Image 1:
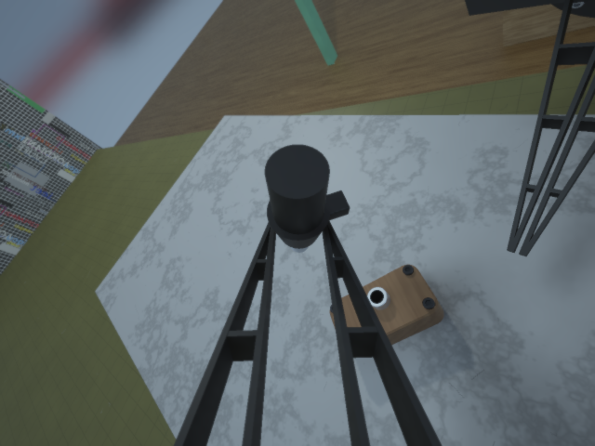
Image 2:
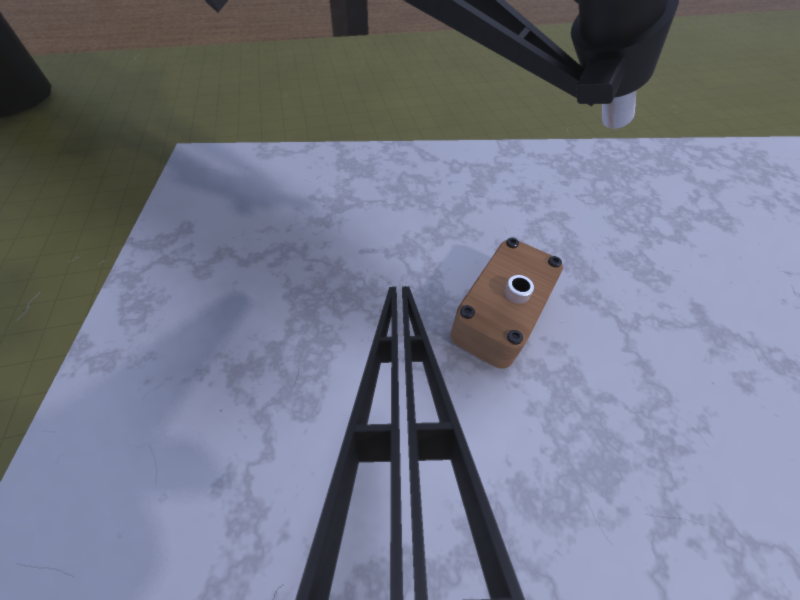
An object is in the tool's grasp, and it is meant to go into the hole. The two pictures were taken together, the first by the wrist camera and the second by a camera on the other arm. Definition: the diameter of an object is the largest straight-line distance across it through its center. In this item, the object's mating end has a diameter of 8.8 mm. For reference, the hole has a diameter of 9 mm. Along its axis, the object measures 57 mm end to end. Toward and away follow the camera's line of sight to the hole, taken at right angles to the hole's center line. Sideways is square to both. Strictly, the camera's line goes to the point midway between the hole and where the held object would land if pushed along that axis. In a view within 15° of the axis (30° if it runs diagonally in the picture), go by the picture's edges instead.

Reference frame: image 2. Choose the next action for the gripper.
Swing the object's rear end 19° to the right and 26° further from the camera, pivoting on its tip. Shift the object 3.6 mm to the left and 8.5 mm nearer to the camera. Then guide it straight in.
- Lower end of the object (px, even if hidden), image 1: (299,243)
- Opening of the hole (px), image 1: (376,296)
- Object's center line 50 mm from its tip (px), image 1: (297,184)
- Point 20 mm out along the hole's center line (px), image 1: (365,286)
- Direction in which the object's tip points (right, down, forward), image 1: [0.02, 0.42, 0.91]
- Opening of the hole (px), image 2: (521,284)
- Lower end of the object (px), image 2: (618,117)
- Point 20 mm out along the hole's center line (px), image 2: (534,257)
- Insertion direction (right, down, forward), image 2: [-0.03, 0.59, 0.81]
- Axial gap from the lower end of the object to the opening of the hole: 80.2 mm
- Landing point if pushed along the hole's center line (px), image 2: (534,276)
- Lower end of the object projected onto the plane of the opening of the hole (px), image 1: (362,298)
